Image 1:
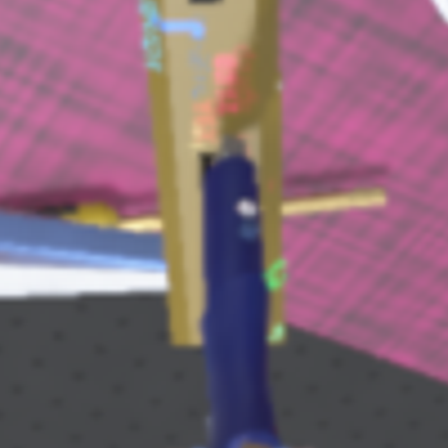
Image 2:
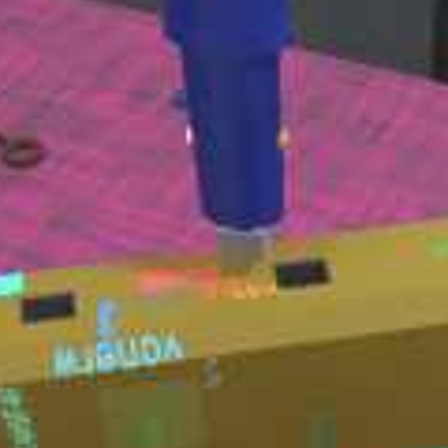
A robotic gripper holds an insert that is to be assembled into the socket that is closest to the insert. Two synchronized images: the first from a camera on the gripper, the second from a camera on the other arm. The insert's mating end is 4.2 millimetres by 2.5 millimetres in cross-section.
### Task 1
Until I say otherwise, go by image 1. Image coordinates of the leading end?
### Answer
(228, 151)
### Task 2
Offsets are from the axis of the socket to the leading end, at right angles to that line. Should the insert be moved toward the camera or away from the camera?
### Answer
away from the camera
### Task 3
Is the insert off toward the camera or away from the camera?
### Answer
toward the camera
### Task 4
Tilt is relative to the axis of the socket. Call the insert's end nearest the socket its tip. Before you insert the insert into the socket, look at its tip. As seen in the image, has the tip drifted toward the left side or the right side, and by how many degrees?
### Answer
The left side, 1.8 degrees
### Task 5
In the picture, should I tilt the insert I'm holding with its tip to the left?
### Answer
No
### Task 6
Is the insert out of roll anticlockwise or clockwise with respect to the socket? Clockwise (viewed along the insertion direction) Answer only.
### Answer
Clockwise
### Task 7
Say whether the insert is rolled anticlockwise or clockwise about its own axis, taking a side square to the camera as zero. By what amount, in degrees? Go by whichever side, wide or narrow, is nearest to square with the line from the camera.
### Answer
Unclear from this view: probably between 30.0 degrees clockwise and 6.0 degrees anticlockwise. I'd look again from closer, or from another side.
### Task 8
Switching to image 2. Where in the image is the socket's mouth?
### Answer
(301, 273)
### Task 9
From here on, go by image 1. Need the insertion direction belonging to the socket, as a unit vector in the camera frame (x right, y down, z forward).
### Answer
[-0.02, -0.80, 0.60]
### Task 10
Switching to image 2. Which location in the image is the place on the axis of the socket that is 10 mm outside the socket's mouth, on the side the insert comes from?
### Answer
(298, 193)
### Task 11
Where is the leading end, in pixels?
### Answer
(246, 249)
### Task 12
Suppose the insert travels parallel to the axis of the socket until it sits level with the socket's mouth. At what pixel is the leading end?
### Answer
(247, 268)
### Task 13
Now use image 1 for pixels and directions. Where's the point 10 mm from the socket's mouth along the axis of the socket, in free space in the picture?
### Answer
(214, 236)
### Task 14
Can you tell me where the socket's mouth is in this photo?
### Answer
(215, 171)
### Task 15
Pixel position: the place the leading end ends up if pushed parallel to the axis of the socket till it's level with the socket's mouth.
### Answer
(228, 135)
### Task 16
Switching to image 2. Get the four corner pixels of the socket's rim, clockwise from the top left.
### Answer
(274, 265), (323, 259), (329, 281), (279, 288)
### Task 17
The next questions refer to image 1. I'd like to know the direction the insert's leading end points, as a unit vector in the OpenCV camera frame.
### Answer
[-0.05, -0.80, 0.60]
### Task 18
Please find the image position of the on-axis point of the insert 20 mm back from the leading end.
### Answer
(234, 289)
